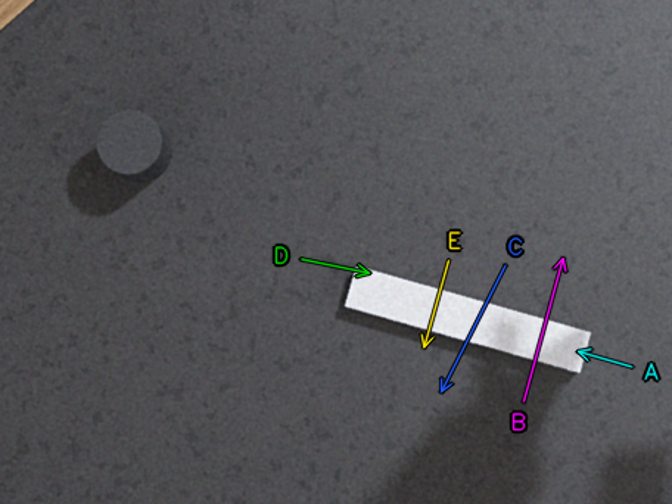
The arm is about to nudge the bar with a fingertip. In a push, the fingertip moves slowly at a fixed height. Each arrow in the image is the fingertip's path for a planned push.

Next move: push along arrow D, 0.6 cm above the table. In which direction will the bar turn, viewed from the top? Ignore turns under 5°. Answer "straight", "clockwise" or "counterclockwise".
straight
